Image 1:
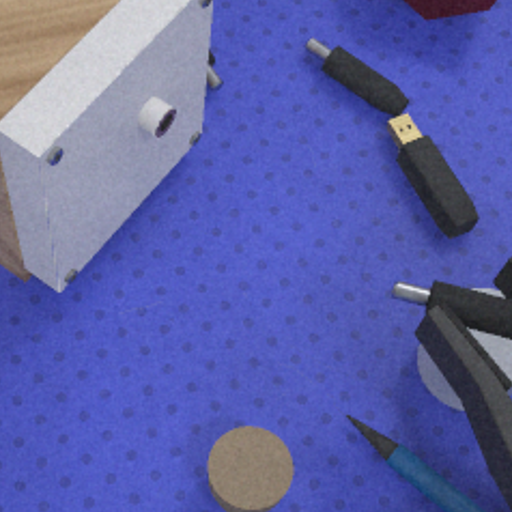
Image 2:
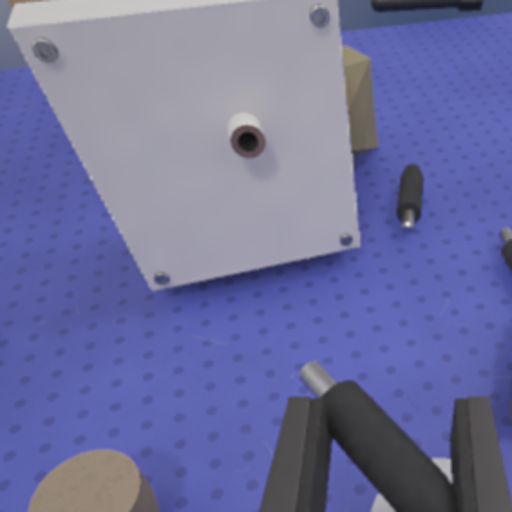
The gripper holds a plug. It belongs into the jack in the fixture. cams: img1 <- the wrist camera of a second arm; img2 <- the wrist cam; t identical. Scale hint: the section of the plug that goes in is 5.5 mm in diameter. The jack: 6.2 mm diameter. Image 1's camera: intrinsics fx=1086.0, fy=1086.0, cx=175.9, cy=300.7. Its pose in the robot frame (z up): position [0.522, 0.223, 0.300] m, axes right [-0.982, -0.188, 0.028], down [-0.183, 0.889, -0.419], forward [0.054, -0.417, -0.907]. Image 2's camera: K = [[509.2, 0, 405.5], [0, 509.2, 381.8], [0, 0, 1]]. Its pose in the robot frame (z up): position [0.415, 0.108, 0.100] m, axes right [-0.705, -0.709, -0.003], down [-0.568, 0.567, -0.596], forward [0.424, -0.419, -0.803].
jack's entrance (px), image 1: (165, 122)
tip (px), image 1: (392, 288)
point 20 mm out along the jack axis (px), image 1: (218, 157)
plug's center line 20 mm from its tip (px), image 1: (460, 306)
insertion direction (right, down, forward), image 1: [-0.80, -0.56, 0.23]
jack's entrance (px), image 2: (248, 141)
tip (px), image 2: (307, 369)
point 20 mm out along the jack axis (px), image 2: (258, 177)
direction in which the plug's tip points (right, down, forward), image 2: [-0.63, -0.61, 0.48]
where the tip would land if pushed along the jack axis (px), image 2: (250, 164)
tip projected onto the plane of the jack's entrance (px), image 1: (163, 137)
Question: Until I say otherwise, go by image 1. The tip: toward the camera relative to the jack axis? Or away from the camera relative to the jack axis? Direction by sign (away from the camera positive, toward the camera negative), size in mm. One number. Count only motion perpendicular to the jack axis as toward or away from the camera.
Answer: 5.6
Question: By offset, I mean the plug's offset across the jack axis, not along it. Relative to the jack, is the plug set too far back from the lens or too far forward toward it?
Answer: Too far back from the lens, 5.6 mm.
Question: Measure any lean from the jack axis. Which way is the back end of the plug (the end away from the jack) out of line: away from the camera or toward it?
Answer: Away from the camera
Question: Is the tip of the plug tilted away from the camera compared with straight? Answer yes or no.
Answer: no
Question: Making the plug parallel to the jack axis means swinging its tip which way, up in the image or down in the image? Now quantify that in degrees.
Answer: 19° up
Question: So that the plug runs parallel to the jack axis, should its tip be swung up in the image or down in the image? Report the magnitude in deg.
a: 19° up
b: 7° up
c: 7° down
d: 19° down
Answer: a
